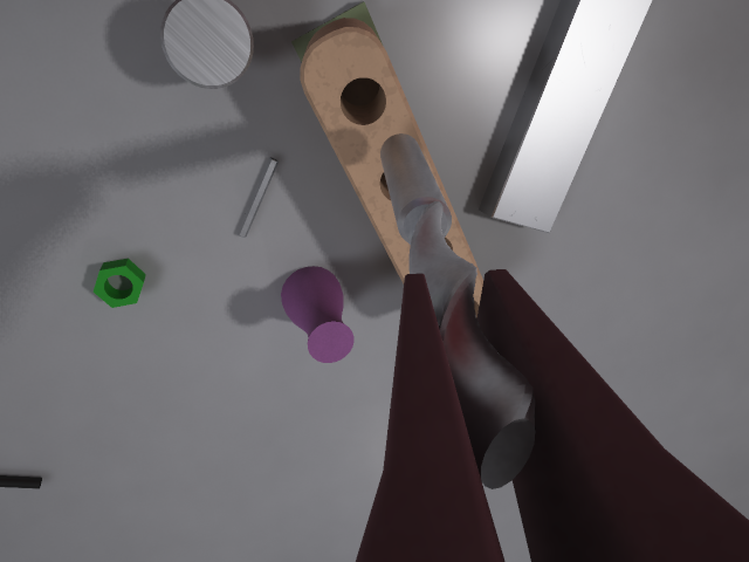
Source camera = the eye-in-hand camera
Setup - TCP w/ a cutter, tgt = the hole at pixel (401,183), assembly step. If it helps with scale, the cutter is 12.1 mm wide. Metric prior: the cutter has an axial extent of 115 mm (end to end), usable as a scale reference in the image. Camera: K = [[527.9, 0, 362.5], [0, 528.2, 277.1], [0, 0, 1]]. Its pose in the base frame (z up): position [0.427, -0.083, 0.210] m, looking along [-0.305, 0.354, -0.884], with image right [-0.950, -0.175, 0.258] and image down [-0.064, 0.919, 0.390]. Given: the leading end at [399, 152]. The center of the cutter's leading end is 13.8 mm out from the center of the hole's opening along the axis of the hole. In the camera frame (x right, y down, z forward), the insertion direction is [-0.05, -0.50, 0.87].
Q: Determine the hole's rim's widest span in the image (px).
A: 43
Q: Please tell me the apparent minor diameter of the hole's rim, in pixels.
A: 40
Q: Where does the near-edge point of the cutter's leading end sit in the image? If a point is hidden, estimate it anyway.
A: [394, 137]
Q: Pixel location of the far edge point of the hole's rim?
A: [407, 201]
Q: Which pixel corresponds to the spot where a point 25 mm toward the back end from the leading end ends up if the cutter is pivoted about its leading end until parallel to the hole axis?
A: [409, 180]
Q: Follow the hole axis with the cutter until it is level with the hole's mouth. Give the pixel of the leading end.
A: [395, 139]
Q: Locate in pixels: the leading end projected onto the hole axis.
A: [405, 197]
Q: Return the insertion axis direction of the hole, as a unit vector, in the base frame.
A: [-0.19, -0.14, -0.97]
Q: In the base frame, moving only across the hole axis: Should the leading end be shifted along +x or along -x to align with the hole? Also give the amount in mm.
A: 5 mm -x
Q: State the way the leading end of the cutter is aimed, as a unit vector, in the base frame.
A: [-0.18, -0.16, -0.97]
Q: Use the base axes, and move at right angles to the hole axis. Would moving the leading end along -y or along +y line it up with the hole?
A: +y
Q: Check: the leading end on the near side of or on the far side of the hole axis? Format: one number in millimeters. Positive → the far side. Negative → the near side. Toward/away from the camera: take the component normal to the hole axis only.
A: -15
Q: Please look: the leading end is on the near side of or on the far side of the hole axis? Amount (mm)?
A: 15 mm to the near side
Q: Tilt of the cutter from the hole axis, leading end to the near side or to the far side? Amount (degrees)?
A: 0.8° to the near side
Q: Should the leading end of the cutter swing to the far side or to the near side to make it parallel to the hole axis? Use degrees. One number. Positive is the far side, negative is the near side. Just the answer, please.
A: 0.8
